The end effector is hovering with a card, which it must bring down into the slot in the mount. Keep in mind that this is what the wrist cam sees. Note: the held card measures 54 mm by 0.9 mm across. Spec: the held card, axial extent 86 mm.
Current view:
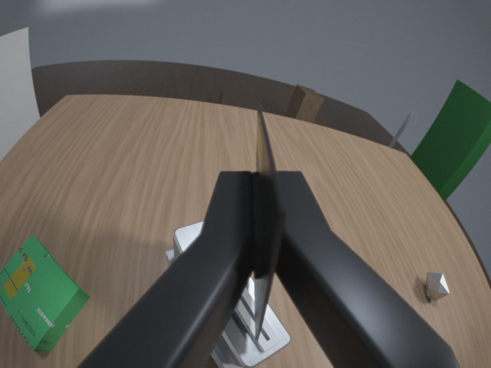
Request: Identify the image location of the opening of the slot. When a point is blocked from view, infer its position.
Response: (241,297)
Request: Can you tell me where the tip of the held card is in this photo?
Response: (255,294)
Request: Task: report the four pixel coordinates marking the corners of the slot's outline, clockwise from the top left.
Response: (215,256), (219,255), (270,338), (266,341)
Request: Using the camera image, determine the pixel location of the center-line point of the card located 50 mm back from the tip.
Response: (259,233)
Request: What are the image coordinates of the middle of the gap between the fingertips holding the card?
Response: (260,193)
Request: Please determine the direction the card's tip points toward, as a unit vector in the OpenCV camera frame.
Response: [0.00, 0.81, 0.59]
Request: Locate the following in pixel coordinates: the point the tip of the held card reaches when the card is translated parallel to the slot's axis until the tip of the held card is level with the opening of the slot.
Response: (252,297)
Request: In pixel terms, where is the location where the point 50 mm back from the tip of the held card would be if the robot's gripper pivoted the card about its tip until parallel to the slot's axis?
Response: (299,251)
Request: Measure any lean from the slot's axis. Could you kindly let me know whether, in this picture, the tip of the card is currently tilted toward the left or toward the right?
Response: The tip is tilted toward the right.
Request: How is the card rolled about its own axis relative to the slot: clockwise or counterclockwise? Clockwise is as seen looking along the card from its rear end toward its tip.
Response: clockwise
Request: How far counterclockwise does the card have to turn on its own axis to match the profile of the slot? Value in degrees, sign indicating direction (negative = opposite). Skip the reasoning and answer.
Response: 32
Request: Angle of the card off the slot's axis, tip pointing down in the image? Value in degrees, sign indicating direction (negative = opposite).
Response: 8
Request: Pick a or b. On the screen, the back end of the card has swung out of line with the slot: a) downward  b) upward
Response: b
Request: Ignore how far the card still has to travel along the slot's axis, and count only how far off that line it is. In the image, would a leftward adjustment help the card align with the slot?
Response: Yes
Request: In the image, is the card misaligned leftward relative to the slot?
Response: No
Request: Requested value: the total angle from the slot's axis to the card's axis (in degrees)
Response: 17 deg
